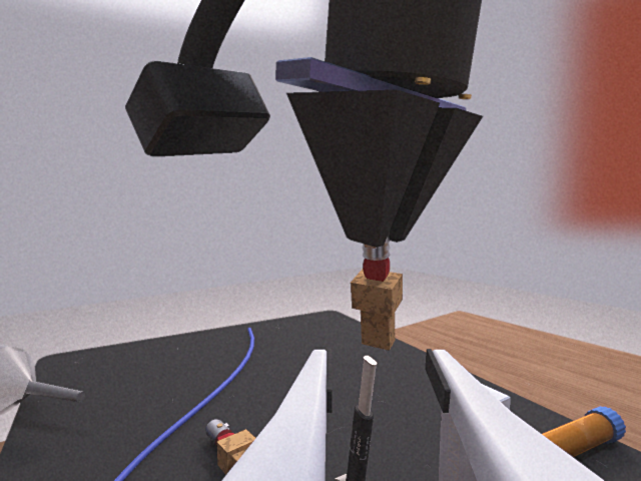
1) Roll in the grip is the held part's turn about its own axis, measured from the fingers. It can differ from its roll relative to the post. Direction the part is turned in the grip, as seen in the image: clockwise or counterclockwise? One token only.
counterclockwise
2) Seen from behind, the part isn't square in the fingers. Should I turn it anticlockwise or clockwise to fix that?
clockwise
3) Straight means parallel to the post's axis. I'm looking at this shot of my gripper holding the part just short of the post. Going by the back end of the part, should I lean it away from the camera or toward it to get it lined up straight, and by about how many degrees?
Away from the camera, 10°
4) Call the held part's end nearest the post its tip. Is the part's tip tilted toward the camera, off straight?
No.
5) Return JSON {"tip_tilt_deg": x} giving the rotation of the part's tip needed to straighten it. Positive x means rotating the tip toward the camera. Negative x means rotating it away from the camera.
{"tip_tilt_deg": 10}
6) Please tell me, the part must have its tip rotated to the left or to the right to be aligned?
To the left.
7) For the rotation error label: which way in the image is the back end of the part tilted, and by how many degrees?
Left, 7°
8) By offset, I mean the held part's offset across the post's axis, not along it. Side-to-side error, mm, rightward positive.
2.9 mm
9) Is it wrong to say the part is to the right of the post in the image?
No
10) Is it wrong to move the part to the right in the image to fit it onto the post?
Yes
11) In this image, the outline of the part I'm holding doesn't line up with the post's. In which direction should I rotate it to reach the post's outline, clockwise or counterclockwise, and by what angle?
Clockwise, 33°.
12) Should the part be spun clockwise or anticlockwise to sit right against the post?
clockwise
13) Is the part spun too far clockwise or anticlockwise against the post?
anticlockwise
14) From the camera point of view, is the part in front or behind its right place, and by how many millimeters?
In front, 2.6 mm
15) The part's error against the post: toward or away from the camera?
Toward
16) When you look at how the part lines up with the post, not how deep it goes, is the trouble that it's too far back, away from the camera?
No
